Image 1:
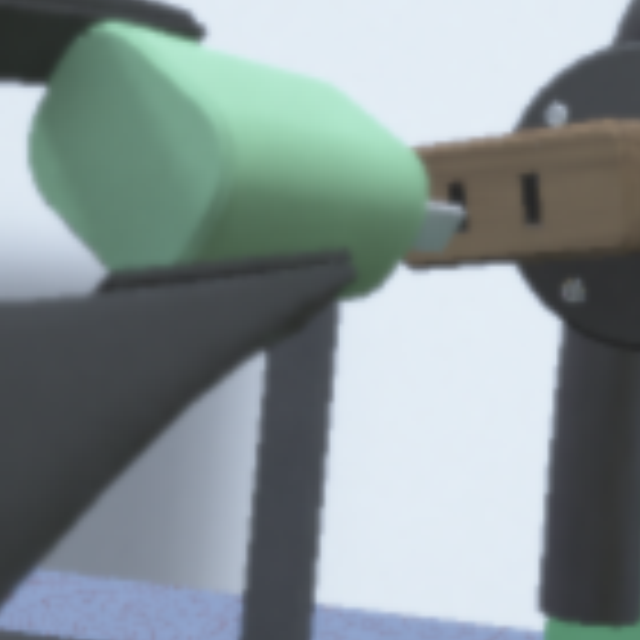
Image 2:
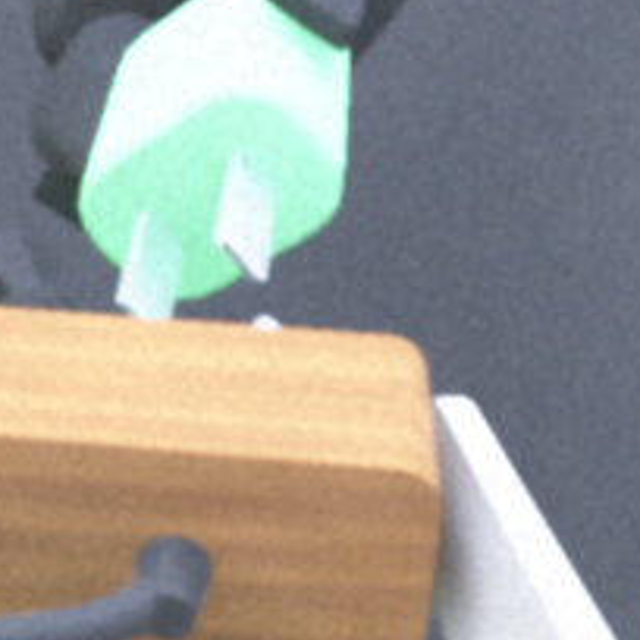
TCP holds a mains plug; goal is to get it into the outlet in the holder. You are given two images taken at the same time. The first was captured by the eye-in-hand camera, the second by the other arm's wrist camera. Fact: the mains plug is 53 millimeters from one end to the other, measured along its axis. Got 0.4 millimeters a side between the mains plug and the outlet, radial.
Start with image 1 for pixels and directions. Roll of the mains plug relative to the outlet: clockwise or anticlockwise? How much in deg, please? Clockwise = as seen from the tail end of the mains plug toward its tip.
clockwise, 40°

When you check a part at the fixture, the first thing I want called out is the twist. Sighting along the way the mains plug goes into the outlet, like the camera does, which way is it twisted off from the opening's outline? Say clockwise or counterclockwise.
clockwise

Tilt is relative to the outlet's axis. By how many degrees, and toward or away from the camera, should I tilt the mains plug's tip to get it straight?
2 degrees, away from the camera.

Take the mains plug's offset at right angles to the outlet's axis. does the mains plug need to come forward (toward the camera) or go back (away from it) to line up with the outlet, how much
back, 2.2 mm

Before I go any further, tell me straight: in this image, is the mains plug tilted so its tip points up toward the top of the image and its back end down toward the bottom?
No

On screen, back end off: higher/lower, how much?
Higher, 7°

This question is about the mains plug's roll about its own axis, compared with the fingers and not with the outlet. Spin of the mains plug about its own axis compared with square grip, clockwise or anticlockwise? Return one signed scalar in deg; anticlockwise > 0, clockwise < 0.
18

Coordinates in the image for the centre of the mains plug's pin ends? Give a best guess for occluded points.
(419, 202)

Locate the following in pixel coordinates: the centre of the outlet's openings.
(493, 203)

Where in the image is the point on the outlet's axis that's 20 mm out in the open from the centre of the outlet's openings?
(423, 206)

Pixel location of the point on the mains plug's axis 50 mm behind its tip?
(141, 156)

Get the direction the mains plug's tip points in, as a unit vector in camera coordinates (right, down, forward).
[0.50, 0.11, 0.86]

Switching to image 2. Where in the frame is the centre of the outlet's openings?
(194, 420)

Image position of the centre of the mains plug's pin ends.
(189, 292)

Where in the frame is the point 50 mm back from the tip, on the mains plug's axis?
(230, 77)

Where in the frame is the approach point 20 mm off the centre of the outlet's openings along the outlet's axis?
(209, 317)

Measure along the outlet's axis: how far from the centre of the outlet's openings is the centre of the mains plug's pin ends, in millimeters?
24.4 mm

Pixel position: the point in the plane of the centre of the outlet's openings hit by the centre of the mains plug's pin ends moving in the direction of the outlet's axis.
(169, 414)

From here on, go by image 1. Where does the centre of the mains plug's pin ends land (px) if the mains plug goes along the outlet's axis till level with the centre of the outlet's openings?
(506, 198)
